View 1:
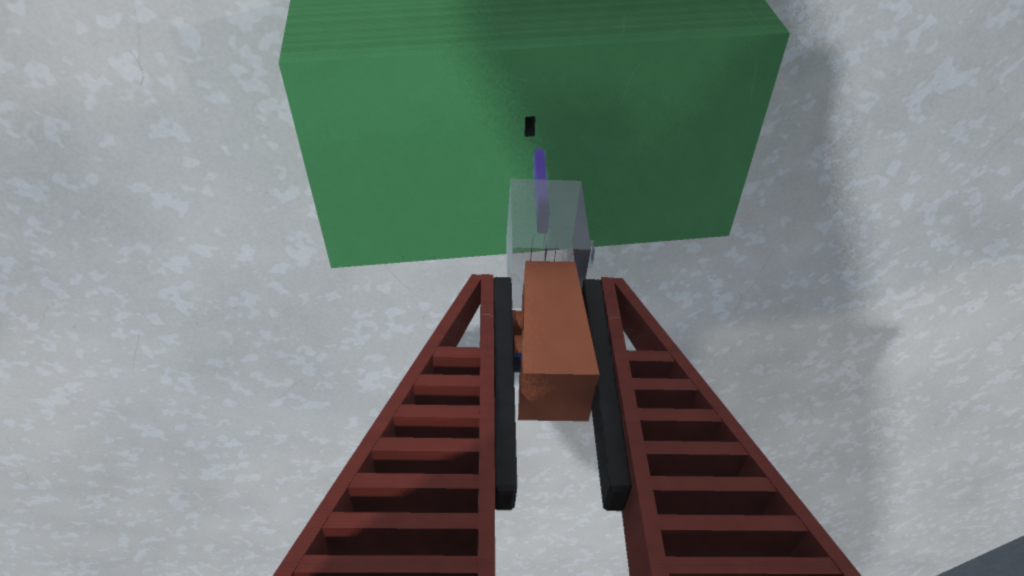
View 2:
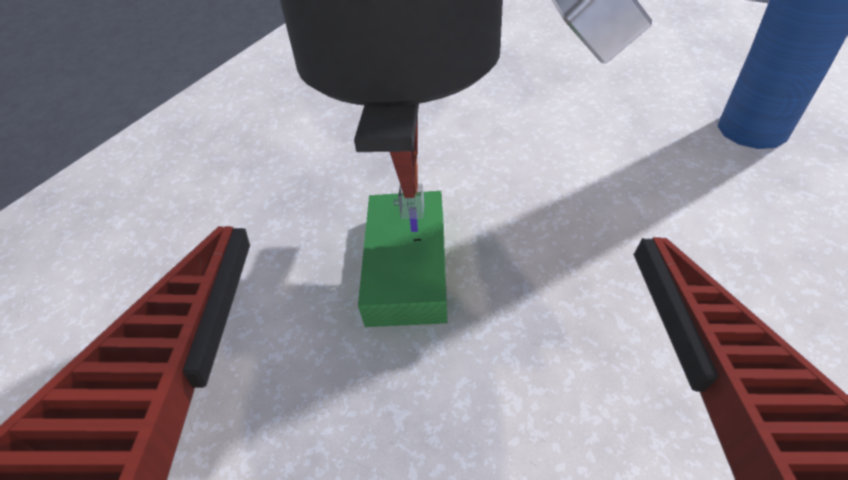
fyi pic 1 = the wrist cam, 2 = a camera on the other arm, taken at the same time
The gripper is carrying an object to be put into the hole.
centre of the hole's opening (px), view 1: [529, 126]
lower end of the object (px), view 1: [538, 158]
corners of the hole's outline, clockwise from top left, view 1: [524, 116], [535, 115], [534, 136], [524, 137]
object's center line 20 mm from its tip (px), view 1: [544, 237]
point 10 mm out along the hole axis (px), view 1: [538, 161]
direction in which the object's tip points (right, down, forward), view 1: [-0.02, -0.72, 0.70]
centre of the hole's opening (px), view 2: [417, 239]
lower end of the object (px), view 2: [414, 230]
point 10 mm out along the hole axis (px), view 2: [415, 228]
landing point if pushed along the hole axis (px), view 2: [416, 240]
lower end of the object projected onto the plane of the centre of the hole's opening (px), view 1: [531, 129]
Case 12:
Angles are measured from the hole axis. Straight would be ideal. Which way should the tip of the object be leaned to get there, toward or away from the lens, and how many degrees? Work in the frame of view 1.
Toward the lens, 3°
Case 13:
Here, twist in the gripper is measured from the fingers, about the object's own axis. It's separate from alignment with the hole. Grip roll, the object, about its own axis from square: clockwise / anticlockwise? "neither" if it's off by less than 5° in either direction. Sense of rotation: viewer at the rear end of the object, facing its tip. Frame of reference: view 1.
neither
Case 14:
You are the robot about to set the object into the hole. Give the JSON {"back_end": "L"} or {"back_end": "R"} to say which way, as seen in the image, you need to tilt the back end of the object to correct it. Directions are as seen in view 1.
{"back_end": "R"}
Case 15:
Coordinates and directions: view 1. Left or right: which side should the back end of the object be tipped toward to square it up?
Right
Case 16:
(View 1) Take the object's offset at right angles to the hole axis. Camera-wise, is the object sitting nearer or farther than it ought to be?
farther
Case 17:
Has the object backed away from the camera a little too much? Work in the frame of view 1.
Yes
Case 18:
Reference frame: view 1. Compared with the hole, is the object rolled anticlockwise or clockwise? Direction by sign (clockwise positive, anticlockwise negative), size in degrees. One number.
3
